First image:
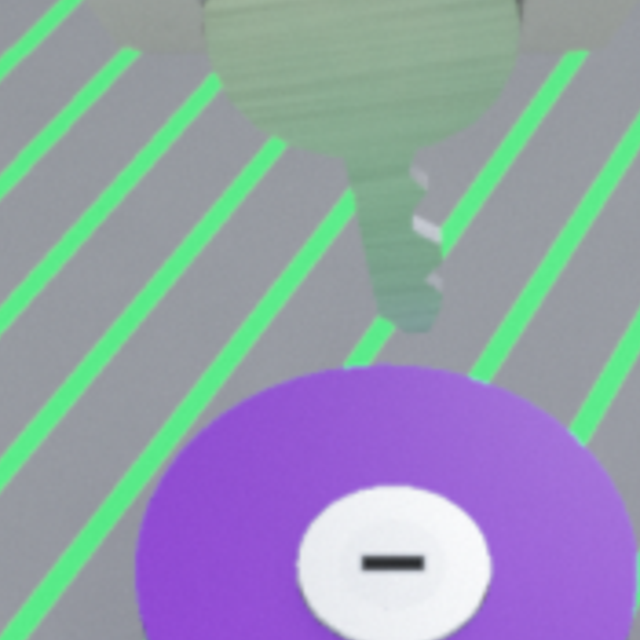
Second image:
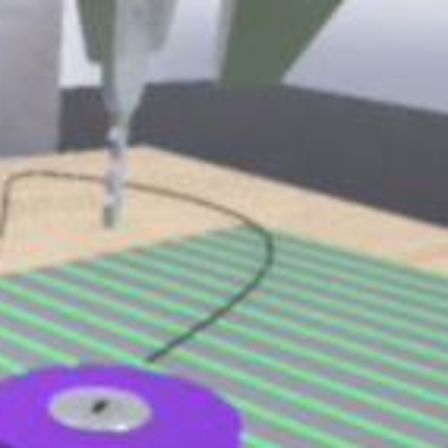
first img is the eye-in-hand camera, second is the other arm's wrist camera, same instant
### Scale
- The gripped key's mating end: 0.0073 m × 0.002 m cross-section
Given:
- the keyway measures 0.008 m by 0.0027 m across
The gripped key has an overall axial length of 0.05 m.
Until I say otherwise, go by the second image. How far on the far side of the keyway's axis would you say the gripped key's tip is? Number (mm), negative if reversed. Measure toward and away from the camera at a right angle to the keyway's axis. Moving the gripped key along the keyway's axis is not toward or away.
-1.8
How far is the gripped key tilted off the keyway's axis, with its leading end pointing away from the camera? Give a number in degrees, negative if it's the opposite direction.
-9
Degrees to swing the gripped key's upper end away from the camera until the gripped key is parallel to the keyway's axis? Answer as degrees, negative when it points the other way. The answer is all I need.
-9
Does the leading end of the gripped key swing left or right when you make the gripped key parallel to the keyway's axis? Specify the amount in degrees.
right, 1°
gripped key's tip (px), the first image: [418, 325]
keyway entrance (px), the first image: [393, 563]
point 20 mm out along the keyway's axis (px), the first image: [396, 464]
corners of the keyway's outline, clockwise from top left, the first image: [361, 554], [425, 554], [426, 572], [361, 572]
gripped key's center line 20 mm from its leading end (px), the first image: [391, 180]
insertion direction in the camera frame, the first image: [0.00, 0.58, 0.82]
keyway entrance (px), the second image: [99, 406]
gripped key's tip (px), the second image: [109, 228]
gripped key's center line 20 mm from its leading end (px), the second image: [118, 134]
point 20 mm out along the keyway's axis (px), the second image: [105, 326]
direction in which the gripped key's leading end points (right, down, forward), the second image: [-0.08, 0.96, 0.27]
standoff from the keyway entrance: 43.2 mm
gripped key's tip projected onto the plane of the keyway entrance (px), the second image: [96, 409]
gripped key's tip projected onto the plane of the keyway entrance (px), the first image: [408, 564]
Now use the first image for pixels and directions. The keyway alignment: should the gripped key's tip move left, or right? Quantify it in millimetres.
left, 1.9 mm
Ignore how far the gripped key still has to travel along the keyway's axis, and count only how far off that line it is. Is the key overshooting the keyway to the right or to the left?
right
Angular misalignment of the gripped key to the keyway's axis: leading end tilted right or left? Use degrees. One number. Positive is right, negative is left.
9
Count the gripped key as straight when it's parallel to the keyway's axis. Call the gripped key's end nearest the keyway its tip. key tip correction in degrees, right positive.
-9
